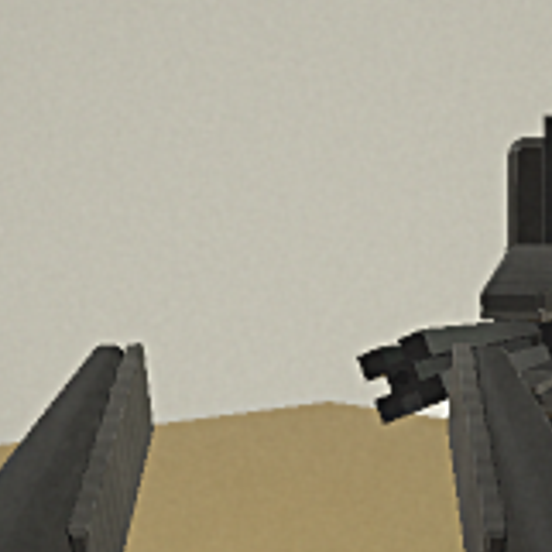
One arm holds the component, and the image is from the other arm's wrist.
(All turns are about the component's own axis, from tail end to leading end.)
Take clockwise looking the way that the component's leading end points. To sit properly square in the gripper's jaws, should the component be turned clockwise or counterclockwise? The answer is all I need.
counterclockwise
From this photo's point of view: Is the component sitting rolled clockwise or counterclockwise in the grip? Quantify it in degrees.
counterclockwise, 24 degrees
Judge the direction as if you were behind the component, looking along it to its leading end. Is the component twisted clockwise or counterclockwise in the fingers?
clockwise
